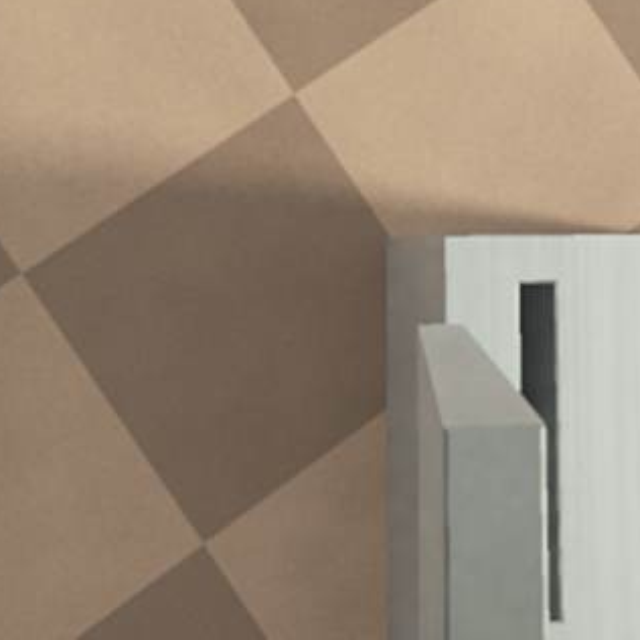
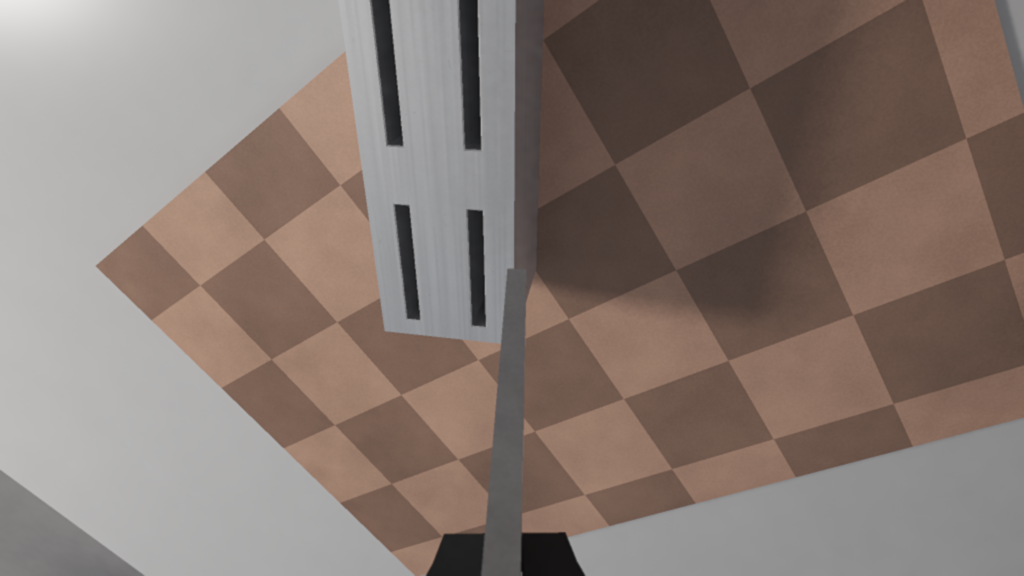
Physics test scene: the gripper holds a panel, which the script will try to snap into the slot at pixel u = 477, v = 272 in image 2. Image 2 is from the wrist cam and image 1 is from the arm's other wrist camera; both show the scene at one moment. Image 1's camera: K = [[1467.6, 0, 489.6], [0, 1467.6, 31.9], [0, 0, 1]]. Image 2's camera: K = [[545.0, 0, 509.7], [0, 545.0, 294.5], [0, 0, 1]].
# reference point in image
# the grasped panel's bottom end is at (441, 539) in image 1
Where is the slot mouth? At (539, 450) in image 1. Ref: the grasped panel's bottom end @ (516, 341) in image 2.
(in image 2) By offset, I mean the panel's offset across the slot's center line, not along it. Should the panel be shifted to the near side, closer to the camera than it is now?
No
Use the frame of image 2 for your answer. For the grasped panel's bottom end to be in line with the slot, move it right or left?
Left
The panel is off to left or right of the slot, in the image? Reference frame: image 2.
Right
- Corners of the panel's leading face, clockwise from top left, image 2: (507, 268), (526, 268), (524, 404), (507, 403)
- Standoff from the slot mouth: 36.2 mm
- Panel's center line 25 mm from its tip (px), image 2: (513, 416)
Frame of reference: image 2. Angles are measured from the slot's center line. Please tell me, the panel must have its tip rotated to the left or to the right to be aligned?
To the right.
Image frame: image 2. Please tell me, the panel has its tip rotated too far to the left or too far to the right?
Too far to the left.
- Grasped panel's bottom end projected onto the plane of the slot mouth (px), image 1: (388, 477)
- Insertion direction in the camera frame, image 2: [0.18, -0.50, 0.85]
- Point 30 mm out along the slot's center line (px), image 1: (611, 492)
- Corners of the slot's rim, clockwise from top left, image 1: (518, 283), (555, 282), (560, 621), (523, 624)
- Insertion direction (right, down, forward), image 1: [-0.20, 0.14, 0.97]
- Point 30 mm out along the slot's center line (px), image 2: (449, 327)
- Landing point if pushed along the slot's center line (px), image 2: (537, 270)
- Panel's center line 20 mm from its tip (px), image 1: (449, 589)
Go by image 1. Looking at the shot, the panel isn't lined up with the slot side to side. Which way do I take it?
Right
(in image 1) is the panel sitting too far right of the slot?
no
